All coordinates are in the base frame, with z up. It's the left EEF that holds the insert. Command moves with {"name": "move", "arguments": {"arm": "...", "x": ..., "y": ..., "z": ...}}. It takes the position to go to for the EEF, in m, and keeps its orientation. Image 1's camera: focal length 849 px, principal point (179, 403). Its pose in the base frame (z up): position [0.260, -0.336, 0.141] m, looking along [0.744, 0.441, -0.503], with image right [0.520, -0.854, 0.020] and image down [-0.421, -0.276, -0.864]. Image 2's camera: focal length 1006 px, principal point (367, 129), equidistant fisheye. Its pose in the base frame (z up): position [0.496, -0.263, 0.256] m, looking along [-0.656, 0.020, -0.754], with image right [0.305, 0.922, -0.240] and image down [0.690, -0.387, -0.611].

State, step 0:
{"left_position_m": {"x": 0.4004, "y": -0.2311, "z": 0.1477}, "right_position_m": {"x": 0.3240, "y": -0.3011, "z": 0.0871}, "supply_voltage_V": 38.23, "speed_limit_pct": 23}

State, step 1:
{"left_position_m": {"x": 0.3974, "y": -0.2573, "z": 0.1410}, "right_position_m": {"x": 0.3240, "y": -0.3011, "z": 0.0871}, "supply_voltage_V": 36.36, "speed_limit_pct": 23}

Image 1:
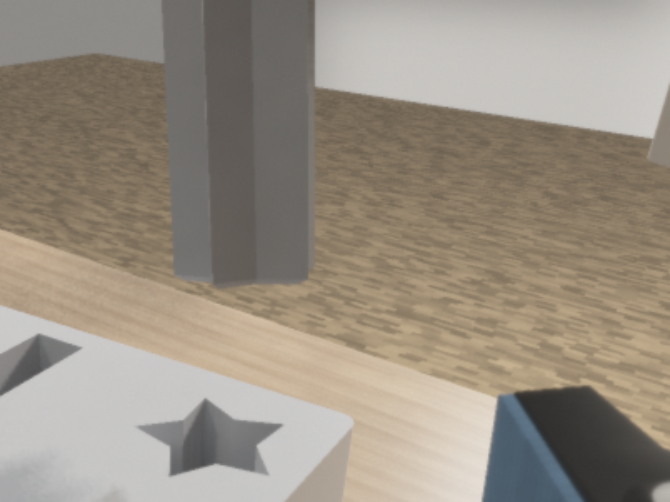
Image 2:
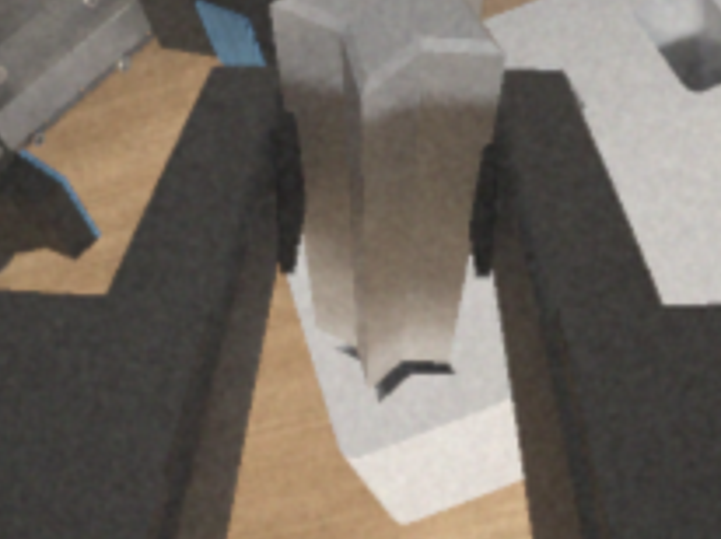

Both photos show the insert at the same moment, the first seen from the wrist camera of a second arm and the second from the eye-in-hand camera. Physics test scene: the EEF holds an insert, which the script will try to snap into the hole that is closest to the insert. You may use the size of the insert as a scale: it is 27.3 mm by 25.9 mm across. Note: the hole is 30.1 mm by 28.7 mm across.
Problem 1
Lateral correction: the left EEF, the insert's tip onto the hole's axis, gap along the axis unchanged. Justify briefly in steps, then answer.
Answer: Now at {"x": 0.3974, "y": -0.2573, "z": 0.1410}
Move by {"x": -0.0116, "y": 0.0001, "z": 0.0000}
x: 0.3974 - 0.0116 = 0.3858
y: -0.2573 + 0.0001 = -0.2572
z: 0.1410 + 0.0000 = 0.1410
Answer: {"name": "move", "arguments": {"arm": "left", "x": 0.3858, "y": -0.2572, "z": 0.1410}}
